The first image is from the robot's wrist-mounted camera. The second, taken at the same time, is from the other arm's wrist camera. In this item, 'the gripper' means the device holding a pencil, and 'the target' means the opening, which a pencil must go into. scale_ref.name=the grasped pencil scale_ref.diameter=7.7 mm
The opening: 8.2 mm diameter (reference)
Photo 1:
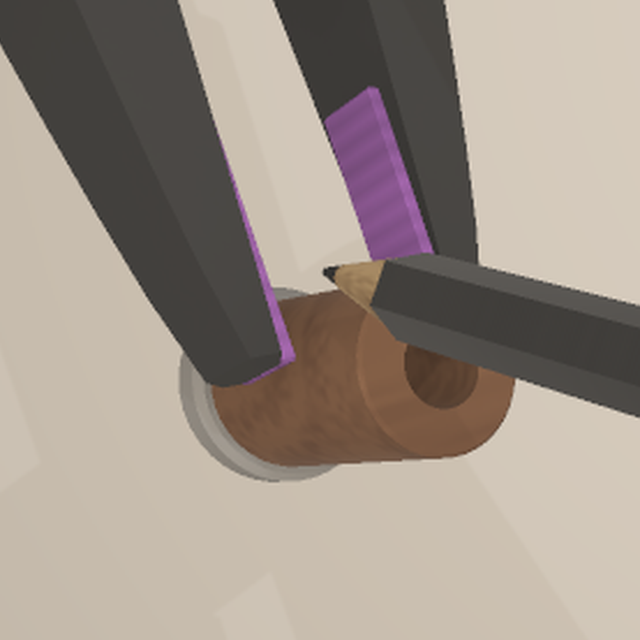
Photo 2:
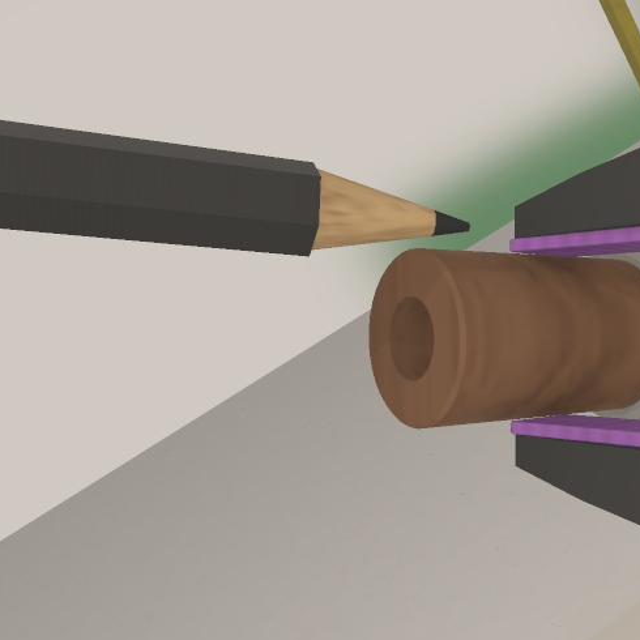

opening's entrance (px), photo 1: [442, 365]
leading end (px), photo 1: [326, 271]
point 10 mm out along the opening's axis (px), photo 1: [507, 357]
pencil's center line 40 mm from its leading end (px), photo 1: [616, 354]
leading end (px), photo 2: [468, 227]
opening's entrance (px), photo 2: [410, 338]
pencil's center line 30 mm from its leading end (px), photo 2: [82, 183]
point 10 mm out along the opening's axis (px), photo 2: [314, 340]
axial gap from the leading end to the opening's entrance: 0 mm
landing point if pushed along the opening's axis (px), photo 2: [470, 227]
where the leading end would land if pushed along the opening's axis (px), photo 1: [324, 272]
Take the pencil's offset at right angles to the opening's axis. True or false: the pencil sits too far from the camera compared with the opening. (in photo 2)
False
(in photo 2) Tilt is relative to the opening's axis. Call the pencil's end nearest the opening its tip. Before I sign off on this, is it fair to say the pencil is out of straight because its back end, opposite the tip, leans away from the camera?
Yes
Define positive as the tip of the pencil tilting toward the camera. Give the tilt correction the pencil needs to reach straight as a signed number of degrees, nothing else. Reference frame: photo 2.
-15
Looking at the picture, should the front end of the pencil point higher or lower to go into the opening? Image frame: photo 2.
higher
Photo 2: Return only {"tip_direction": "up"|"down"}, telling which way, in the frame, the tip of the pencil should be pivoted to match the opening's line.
{"tip_direction": "up"}
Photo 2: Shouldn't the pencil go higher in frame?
No
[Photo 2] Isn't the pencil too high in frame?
Yes
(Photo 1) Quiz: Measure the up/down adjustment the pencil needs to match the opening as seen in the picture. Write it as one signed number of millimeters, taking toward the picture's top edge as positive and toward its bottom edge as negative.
-10 mm
